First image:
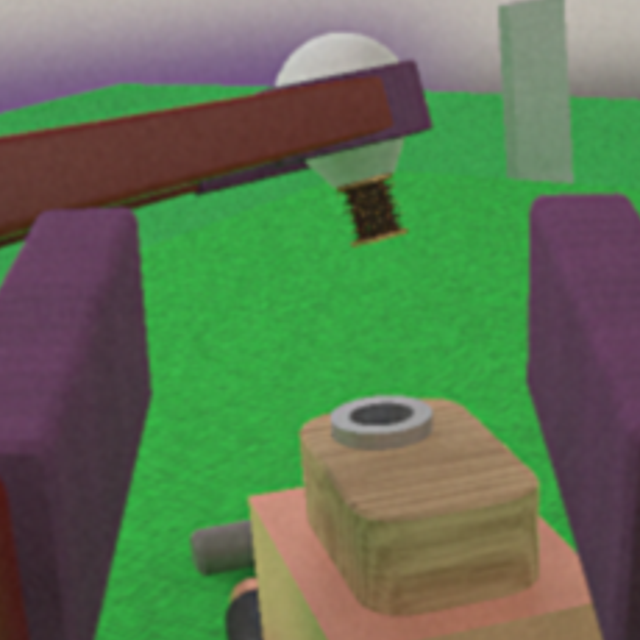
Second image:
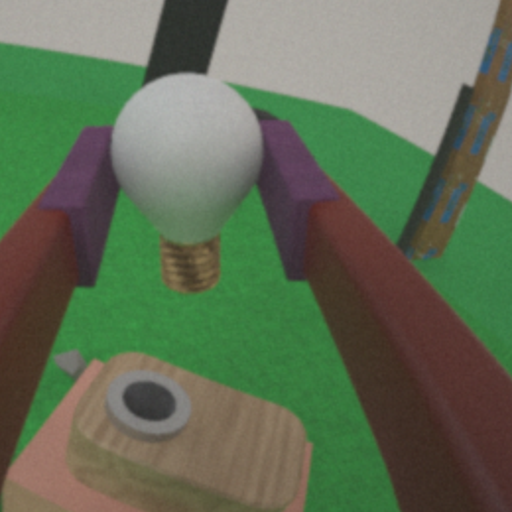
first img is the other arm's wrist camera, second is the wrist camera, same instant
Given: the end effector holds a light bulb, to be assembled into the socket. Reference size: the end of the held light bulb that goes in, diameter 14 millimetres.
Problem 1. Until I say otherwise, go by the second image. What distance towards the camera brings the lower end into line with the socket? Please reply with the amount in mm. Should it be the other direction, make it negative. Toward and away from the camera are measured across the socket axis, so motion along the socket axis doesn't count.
2.9

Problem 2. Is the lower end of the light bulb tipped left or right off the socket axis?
Right

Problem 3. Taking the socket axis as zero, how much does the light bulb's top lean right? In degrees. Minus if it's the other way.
-16

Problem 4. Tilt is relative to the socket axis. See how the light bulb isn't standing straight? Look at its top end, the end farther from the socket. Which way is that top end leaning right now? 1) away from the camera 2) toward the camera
2

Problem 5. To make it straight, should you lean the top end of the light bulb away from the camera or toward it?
away
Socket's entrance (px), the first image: (381, 414)
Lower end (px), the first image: (380, 240)
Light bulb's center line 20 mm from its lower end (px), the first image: (357, 154)
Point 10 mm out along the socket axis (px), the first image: (378, 373)
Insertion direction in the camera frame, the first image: [0.08, 0.96, 0.28]
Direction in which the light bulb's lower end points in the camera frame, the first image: [0.26, 0.96, 0.04]
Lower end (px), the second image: (191, 278)
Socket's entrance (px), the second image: (149, 400)
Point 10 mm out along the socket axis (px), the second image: (158, 376)
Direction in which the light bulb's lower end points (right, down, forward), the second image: [0.04, 0.93, 0.37]
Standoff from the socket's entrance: 41.0 mm
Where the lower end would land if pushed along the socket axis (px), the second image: (150, 393)
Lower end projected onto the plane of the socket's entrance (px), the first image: (392, 411)

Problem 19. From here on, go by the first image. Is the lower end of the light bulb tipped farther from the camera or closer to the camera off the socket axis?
Closer

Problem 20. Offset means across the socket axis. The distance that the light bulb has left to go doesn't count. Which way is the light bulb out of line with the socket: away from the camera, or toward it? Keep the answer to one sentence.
It is out of line away from the camera.
